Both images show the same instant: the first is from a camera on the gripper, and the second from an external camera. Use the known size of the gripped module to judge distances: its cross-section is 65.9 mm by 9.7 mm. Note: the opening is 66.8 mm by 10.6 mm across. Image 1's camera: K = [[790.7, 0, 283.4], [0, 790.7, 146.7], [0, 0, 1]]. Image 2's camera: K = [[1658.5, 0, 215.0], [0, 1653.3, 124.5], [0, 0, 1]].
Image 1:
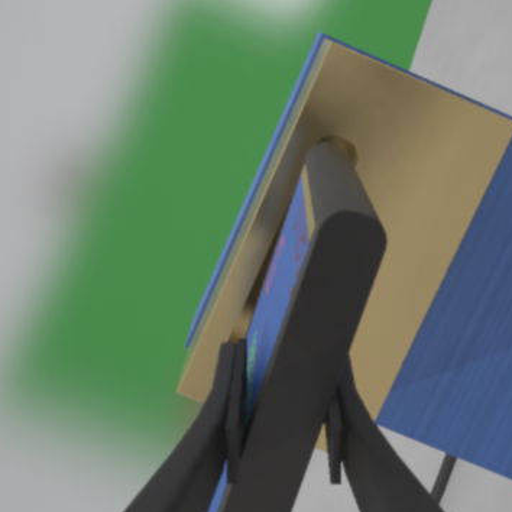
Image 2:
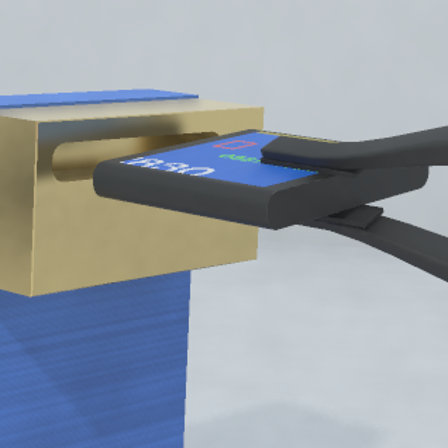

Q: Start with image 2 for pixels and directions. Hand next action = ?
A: Turn the gripped module 5.4 deg clockwise, as seen from its rear end. Then guide it straight in.
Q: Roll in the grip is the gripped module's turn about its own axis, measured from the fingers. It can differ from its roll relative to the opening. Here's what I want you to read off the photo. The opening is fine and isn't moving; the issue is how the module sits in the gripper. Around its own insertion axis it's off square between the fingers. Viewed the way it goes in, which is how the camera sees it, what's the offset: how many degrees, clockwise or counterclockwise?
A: 18.1 degrees clockwise
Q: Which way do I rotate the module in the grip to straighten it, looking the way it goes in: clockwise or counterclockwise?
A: counterclockwise
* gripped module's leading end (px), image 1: (284, 287)
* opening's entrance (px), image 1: (284, 267)
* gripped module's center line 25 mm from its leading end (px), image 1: (285, 332)
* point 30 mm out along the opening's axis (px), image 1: (285, 314)
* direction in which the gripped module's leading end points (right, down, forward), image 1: [0.00, -0.16, 0.99]
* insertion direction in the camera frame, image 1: [0.00, -0.16, 0.99]
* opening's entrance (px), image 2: (141, 155)
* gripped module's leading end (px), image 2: (179, 161)
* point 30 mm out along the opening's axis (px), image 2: (220, 168)
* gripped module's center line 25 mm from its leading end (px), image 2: (248, 172)
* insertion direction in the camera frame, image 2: [-0.74, -0.10, 0.67]
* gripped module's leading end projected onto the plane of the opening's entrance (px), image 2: (141, 155)
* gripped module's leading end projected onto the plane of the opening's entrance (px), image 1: (284, 266)
